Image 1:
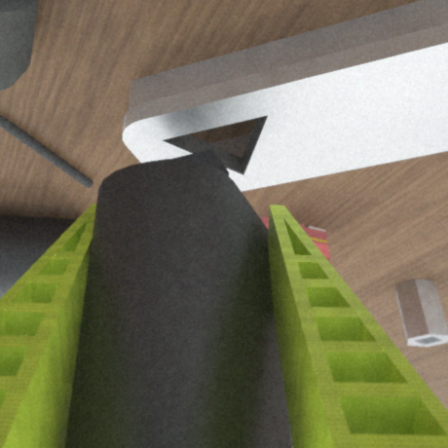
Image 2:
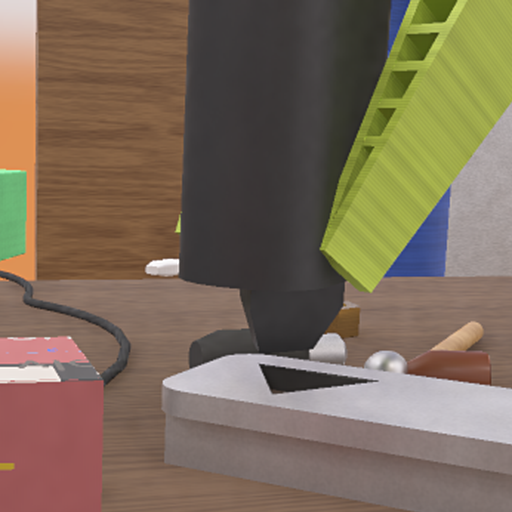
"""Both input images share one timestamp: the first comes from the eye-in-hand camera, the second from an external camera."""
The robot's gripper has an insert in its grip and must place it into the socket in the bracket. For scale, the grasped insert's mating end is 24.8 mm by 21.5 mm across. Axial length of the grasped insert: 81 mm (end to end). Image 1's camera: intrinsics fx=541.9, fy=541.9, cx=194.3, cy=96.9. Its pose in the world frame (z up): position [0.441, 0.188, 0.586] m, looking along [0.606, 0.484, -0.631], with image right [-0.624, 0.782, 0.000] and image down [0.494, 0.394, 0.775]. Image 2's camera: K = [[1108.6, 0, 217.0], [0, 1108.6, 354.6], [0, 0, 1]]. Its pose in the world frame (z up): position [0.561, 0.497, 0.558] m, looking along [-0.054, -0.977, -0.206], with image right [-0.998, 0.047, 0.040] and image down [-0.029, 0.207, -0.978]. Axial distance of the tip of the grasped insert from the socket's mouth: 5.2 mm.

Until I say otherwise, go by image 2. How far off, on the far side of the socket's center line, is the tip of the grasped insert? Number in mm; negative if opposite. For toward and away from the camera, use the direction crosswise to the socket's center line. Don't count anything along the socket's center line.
5.5
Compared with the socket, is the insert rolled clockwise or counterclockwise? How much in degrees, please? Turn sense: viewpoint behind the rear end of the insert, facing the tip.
1° counterclockwise
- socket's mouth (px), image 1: [224, 145]
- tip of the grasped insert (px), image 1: [192, 163]
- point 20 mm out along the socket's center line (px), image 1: [227, 214]
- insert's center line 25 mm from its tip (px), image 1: [191, 255]
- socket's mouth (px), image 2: [303, 379]
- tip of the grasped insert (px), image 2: [275, 348]
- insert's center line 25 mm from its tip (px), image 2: [281, 233]
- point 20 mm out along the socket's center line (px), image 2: [309, 286]
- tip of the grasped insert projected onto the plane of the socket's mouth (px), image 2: [273, 371]
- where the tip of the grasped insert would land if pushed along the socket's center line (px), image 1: [192, 146]
